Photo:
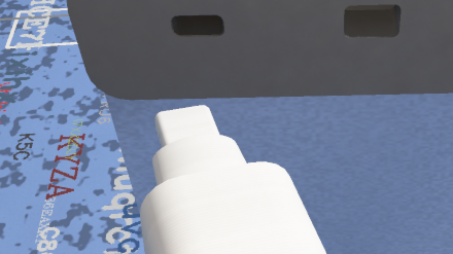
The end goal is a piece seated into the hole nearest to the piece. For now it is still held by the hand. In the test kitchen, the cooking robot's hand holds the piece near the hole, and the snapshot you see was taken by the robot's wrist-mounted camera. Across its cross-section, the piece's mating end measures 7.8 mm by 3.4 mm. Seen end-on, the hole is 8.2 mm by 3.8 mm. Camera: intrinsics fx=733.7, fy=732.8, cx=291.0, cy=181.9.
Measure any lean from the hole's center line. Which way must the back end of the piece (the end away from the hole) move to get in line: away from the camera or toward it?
Away from the camera
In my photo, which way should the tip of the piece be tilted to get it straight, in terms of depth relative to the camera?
Toward the camera
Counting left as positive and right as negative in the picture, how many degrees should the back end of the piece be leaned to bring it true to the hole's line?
18.6°
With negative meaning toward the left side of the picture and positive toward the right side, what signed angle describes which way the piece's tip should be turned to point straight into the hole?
+18.6°
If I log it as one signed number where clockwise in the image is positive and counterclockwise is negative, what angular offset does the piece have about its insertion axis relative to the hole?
5.9°
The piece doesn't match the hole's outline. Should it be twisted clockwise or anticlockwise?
anticlockwise
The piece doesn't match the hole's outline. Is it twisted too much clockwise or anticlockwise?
clockwise
